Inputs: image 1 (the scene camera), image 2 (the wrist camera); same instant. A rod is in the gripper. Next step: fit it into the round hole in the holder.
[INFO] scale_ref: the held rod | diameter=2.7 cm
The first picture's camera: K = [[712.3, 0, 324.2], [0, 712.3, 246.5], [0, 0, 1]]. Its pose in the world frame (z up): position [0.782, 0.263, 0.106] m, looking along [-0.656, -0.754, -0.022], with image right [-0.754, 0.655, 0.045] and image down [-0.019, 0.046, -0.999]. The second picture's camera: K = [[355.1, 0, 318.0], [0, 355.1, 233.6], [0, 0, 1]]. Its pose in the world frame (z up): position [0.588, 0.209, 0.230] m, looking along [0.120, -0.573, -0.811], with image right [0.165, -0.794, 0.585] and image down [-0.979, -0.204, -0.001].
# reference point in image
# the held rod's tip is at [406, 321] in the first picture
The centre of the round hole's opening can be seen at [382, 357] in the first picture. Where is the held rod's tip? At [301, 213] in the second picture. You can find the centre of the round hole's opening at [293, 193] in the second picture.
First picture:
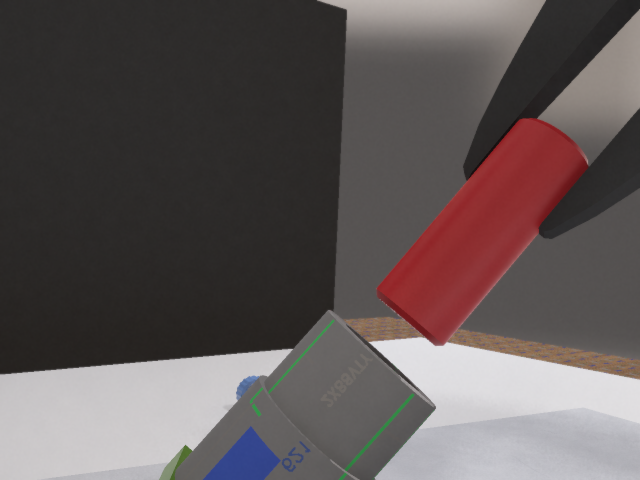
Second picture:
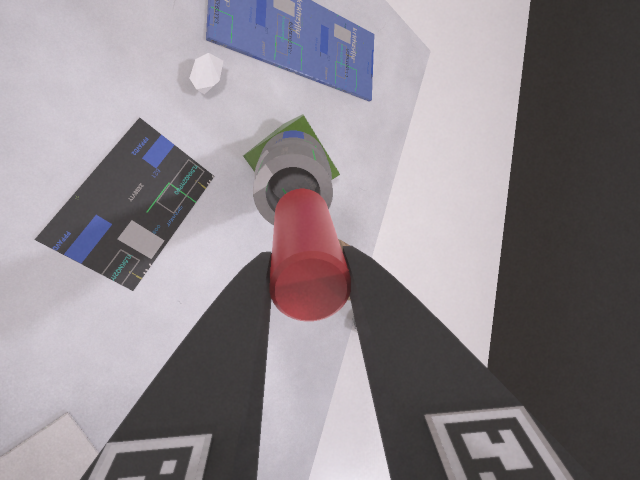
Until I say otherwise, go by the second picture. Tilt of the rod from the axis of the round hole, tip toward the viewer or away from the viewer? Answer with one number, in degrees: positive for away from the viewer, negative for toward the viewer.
0.9
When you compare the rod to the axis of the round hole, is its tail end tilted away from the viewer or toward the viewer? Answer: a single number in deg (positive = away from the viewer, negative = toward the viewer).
-0.9
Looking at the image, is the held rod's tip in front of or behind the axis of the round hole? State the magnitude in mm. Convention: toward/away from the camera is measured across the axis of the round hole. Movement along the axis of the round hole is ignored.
behind, 6.1 mm
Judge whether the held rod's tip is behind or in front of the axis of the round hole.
behind
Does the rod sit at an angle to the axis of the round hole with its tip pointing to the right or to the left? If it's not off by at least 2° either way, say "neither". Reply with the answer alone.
neither
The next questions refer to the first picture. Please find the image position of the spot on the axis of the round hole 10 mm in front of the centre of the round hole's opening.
[404, 332]
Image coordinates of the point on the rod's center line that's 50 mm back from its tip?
[510, 197]
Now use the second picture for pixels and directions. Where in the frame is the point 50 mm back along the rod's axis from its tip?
[307, 258]
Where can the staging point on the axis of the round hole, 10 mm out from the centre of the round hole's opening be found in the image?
[293, 200]
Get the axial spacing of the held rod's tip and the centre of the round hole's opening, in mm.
12.8 mm
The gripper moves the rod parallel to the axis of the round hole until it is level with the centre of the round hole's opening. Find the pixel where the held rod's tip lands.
[301, 204]
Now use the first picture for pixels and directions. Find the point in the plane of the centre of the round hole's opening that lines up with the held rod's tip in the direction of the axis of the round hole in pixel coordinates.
[378, 352]
